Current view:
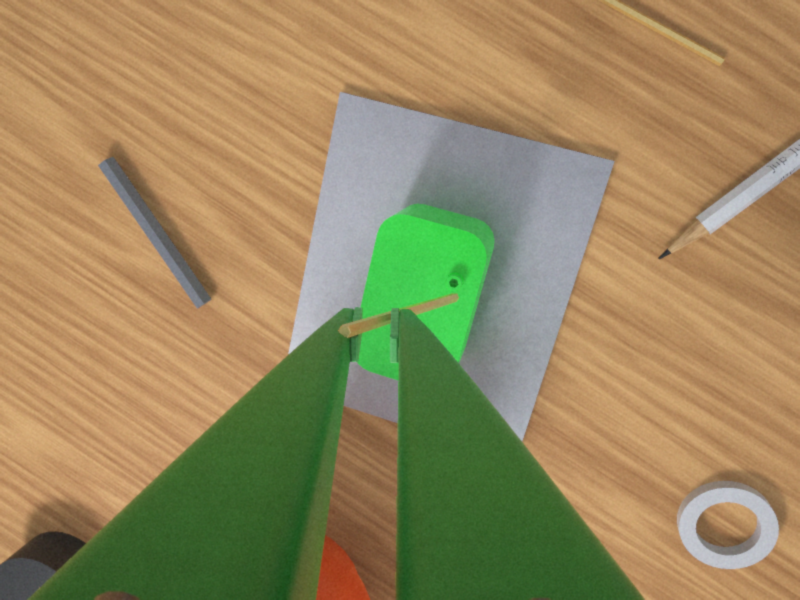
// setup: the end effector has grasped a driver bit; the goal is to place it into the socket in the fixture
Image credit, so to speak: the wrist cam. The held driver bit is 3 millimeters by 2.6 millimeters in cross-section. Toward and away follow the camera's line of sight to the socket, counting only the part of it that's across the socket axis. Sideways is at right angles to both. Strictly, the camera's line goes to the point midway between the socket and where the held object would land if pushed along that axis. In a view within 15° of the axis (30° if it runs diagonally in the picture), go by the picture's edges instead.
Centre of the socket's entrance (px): (453,283)
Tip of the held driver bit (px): (454,297)
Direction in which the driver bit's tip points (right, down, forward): [0.36, -0.10, 0.93]
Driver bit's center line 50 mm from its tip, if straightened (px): (427,345)
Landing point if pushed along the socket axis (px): (460,288)
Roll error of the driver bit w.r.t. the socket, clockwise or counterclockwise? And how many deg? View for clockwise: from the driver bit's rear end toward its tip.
Unclear from this view: probably between 4° counterclockwise and 32° counterclockwise. I'd look again from closer, or from another side.
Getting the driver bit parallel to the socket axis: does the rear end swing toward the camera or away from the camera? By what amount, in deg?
Away, 4°
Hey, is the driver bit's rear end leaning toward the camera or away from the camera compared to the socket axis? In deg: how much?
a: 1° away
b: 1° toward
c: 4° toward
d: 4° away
c
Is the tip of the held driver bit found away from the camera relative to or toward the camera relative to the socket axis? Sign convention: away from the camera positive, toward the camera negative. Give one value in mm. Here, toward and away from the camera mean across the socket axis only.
0.4
